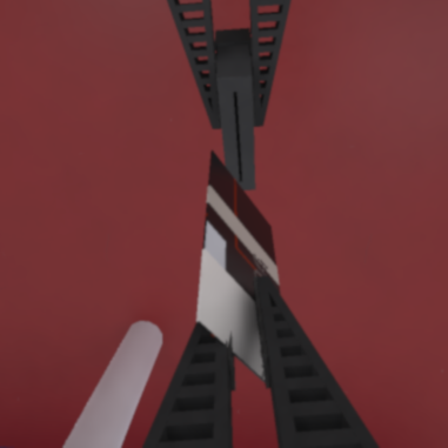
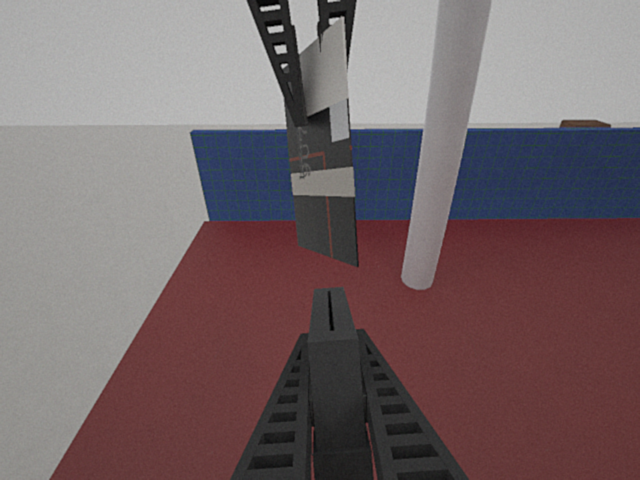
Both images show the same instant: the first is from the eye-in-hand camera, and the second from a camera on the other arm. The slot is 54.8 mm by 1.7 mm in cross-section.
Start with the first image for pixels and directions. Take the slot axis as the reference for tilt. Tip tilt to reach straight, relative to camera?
7° toward the camera.
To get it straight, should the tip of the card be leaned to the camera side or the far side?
Lean it 7° to the camera side.
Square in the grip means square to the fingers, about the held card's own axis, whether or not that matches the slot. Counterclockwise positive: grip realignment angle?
-28°
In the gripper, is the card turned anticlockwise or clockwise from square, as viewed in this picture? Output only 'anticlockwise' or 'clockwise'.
anticlockwise
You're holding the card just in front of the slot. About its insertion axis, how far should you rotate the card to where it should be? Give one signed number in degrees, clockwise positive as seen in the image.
+29°
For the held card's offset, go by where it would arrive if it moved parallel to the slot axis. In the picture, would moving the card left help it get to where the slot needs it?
Yes
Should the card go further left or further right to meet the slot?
left
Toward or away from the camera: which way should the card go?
Toward the camera
